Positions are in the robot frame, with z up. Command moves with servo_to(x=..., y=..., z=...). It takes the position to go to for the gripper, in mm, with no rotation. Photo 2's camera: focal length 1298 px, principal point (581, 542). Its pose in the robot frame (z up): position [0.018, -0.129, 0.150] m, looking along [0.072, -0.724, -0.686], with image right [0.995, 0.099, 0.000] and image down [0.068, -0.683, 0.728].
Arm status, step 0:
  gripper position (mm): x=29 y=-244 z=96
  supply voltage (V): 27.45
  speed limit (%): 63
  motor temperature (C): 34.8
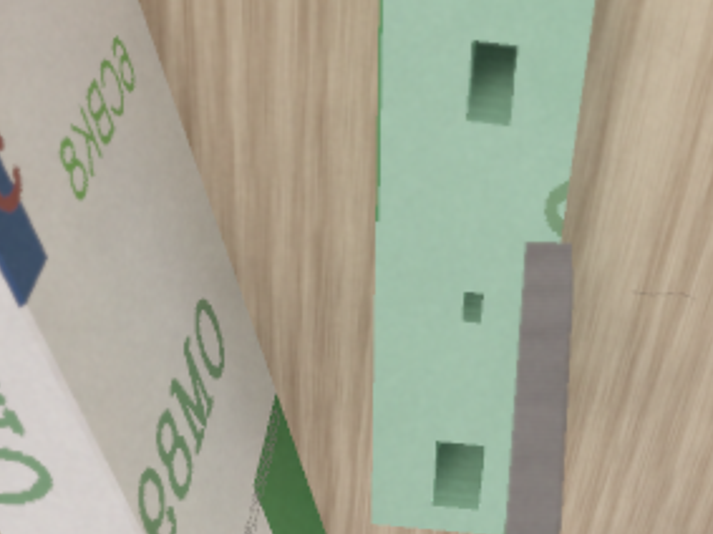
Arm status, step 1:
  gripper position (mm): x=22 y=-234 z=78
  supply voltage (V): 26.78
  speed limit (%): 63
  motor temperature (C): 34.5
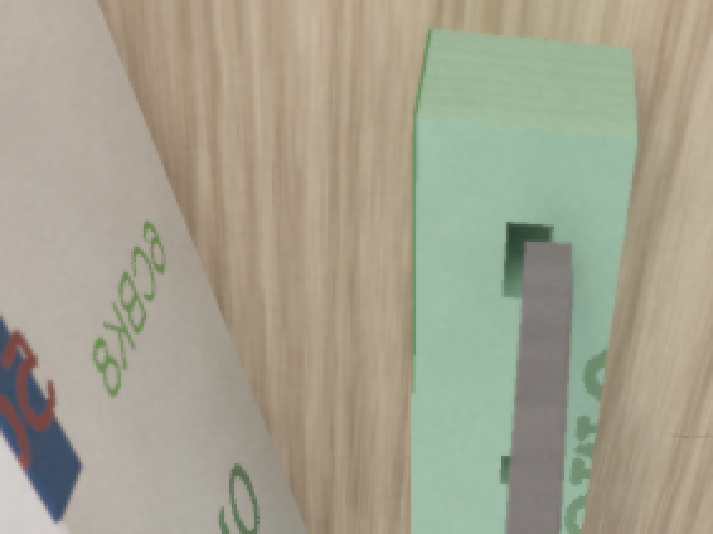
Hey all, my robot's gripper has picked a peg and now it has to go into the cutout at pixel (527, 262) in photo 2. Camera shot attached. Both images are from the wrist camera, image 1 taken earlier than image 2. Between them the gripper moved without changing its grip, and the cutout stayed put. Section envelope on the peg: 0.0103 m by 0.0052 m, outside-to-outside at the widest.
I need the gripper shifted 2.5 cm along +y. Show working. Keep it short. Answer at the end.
Now at x=22 y=-234 z=78
Move by x=0 y=25 z=0
x: 22 + 0 = 22
y: -234 + 25 = -209
z: 78 + 0 = 78
=> servo_to(x=22, y=-209, z=78)
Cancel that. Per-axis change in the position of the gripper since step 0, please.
x=-7 y=10 z=-18
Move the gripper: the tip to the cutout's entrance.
servo_to(x=19, y=-235, z=75)
